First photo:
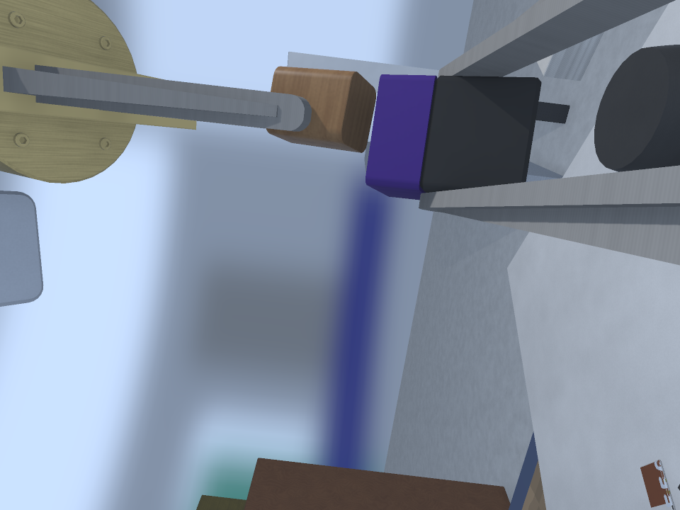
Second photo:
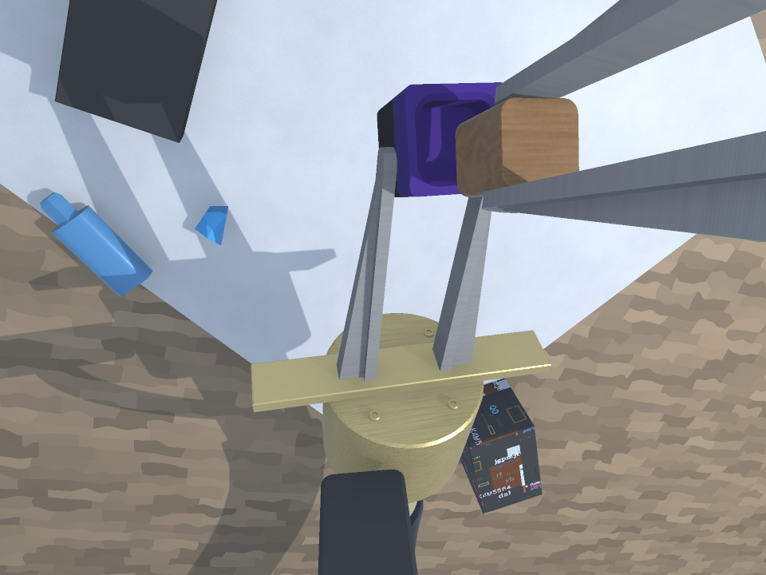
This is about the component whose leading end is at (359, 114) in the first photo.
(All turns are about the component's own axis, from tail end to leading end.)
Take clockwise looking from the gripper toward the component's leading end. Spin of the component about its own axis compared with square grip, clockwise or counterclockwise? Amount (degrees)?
Counterclockwise, 9°
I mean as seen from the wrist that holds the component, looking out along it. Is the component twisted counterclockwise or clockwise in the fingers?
Counterclockwise
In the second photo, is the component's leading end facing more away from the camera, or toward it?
Away
